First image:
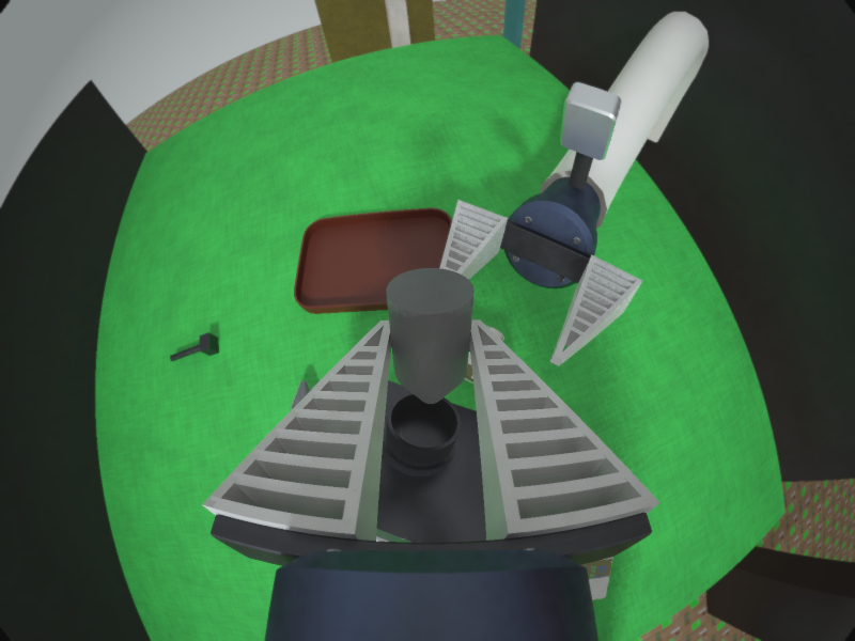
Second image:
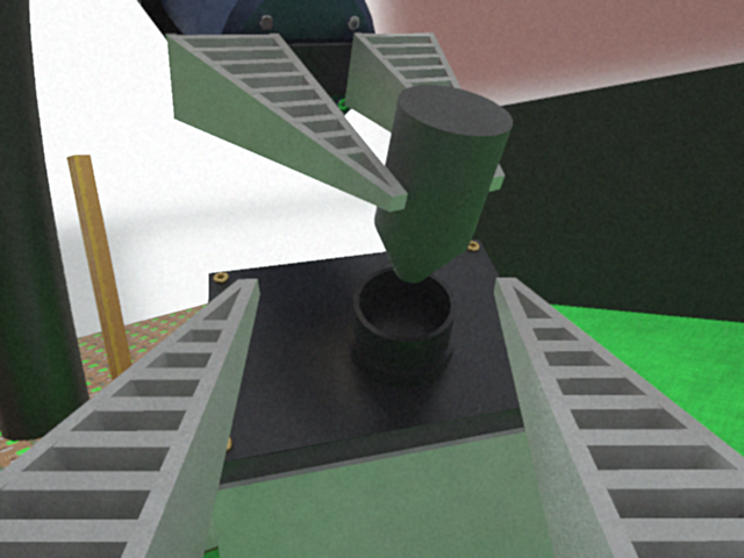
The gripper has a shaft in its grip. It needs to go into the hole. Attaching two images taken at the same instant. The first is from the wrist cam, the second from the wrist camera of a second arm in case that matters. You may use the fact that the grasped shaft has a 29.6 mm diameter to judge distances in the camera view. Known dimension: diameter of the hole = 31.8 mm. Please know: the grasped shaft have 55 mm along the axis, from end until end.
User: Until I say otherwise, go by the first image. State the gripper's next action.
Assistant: Tilt the shaft's tail end 9 degrees to the right, pivoting on its tip. Shift the shaft 2.1 mm toward the viewer. Then push it straight in.
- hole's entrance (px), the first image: x=424, y=419
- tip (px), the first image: x=430, y=395
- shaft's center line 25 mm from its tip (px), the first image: x=430, y=354
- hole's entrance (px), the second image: x=404, y=301
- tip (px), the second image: x=410, y=272
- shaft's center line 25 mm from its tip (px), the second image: x=428, y=207
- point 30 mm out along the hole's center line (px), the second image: x=411, y=234
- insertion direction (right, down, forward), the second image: [-0.03, 0.71, 0.70]
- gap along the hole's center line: 15.8 mm
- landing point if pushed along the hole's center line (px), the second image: x=406, y=305
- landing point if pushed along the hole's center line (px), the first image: x=425, y=415
